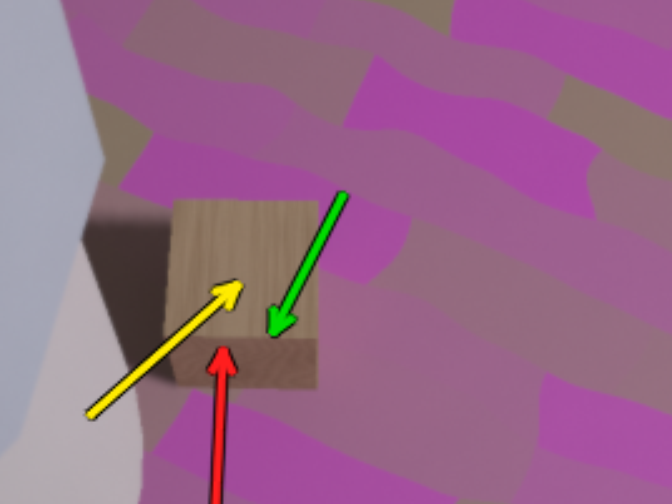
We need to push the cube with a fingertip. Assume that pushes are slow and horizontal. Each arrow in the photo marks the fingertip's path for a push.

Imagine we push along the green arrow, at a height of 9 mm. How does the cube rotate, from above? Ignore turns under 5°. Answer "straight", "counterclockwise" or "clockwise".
clockwise
